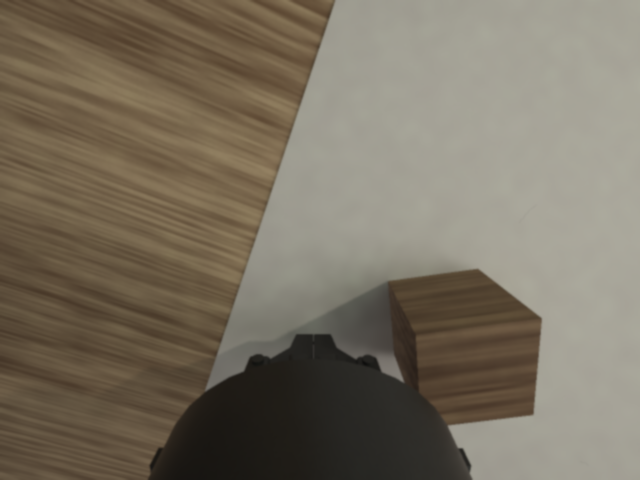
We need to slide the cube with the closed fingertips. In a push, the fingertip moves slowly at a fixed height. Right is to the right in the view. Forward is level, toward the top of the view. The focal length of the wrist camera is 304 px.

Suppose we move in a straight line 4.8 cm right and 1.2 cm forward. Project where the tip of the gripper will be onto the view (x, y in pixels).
(426, 324)

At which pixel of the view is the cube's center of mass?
(452, 340)

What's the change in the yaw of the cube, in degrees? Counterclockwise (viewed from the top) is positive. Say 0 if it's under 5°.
-9

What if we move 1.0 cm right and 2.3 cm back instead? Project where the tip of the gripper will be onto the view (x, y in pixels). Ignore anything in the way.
(335, 392)

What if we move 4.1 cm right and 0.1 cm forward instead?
(407, 347)

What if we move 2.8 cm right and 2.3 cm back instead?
(374, 392)

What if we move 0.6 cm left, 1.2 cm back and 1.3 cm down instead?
(300, 354)

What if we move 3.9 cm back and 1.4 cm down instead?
(314, 394)
